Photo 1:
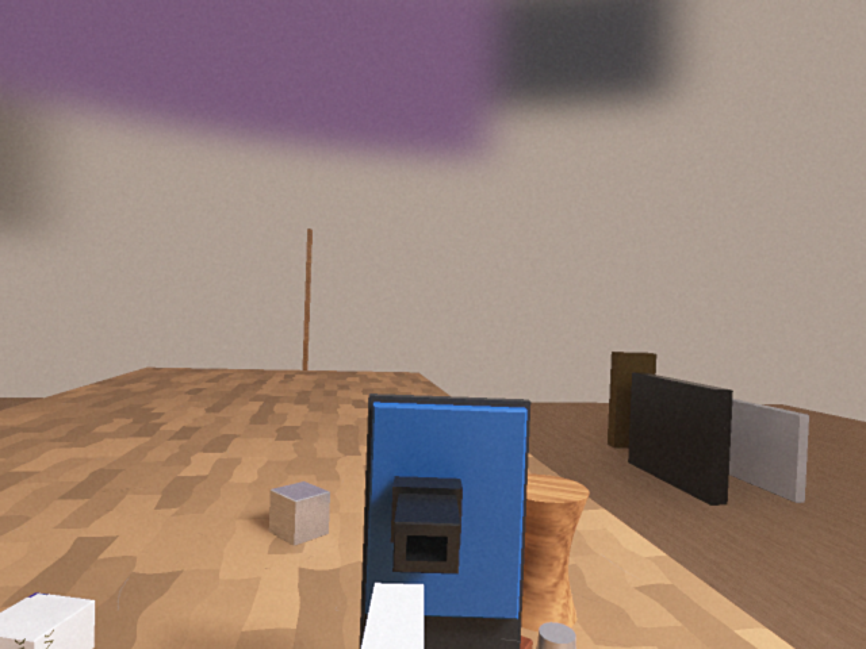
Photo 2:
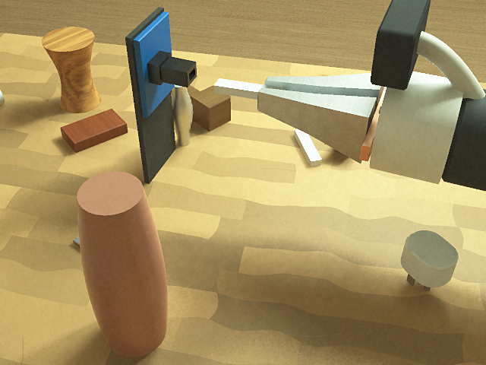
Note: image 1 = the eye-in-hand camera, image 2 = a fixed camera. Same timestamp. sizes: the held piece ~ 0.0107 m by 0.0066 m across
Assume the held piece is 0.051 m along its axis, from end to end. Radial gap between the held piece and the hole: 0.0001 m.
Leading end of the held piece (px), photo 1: (398, 599)
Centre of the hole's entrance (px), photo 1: (426, 548)
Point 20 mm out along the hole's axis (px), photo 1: (426, 587)
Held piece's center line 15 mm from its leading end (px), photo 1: (395, 637)
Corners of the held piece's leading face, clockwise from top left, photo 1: (375, 583), (423, 585), (422, 615), (373, 614)
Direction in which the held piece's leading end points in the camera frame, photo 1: [-0.02, 0.04, 1.00]
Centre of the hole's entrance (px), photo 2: (192, 74)
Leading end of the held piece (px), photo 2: (216, 85)
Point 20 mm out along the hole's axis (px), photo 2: (215, 79)
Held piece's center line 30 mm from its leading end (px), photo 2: (253, 91)
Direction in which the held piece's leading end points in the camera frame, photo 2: [-0.93, -0.19, 0.30]
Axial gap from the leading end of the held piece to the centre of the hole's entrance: 0.024 m
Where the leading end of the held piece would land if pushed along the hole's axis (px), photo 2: (188, 79)
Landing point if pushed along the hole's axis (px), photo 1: (403, 551)
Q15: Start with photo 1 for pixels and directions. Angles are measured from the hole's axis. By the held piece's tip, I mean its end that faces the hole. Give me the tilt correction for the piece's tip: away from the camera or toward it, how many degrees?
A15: Toward the camera, 4°
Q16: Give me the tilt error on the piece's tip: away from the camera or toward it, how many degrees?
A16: Away from the camera, 4°
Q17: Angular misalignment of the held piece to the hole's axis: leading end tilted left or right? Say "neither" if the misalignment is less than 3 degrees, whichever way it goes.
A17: neither
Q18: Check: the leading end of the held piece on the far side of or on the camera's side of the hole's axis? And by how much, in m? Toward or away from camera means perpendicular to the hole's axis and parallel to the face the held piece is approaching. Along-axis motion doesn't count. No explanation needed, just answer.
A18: Far side, 0.001 m
